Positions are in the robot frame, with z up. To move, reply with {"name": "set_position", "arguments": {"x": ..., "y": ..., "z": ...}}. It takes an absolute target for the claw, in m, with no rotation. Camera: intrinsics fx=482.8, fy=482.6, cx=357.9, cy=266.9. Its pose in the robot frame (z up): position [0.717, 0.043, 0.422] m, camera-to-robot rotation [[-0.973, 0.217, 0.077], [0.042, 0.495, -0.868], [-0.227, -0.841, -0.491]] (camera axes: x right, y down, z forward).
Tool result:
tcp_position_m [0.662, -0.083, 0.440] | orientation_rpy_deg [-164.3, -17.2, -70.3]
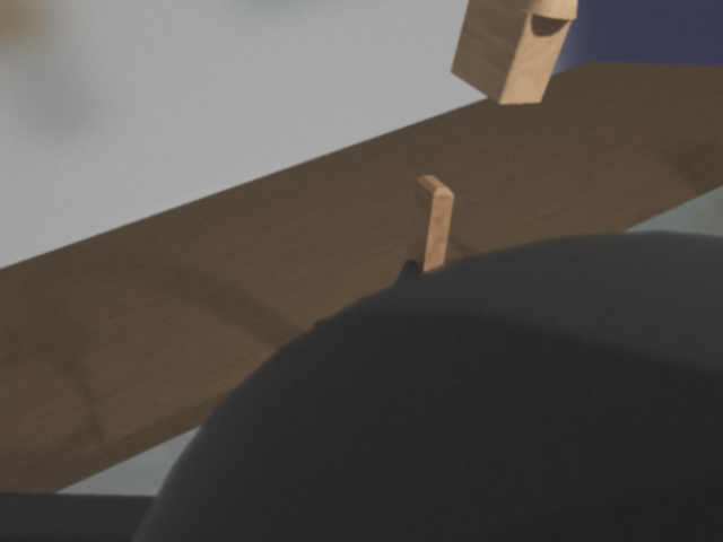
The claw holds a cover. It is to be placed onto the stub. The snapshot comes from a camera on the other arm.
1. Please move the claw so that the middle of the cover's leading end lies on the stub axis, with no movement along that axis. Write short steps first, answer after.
Now at [0.662, -0.083, 0.440]
Move by [0.011, -0.002, 0.003]
x: 0.662 + 0.011 = 0.673
y: -0.083 - 0.002 = -0.085
z: 0.440 + 0.003 = 0.443
=> {"name": "set_position", "arguments": {"x": 0.673, "y": -0.085, "z": 0.443}}

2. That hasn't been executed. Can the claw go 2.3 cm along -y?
{"name": "set_position", "arguments": {"x": 0.662, "y": -0.106, "z": 0.440}}
